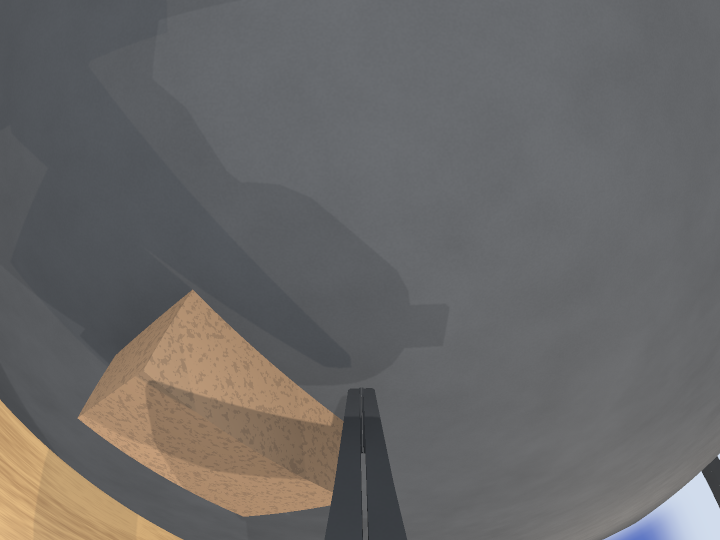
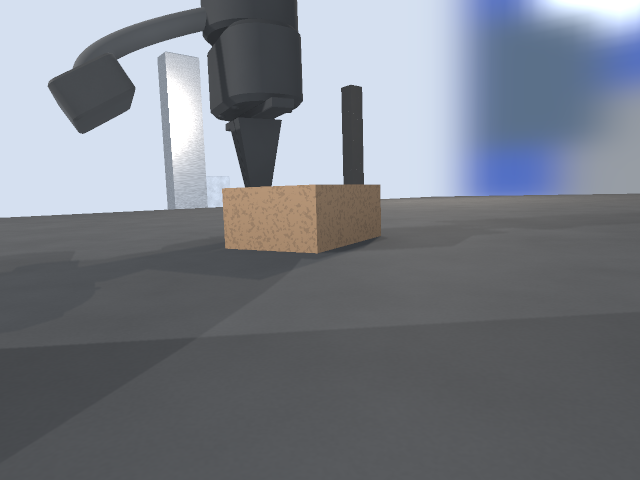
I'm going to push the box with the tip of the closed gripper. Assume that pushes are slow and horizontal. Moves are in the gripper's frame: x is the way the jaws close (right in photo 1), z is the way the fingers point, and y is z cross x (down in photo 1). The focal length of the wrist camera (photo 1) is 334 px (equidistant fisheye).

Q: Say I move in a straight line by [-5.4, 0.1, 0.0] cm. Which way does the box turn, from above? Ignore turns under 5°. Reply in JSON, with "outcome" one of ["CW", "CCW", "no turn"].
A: {"outcome": "CCW"}

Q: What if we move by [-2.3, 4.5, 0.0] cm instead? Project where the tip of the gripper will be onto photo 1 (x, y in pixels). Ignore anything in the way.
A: [313, 450]

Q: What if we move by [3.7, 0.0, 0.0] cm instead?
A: [461, 385]
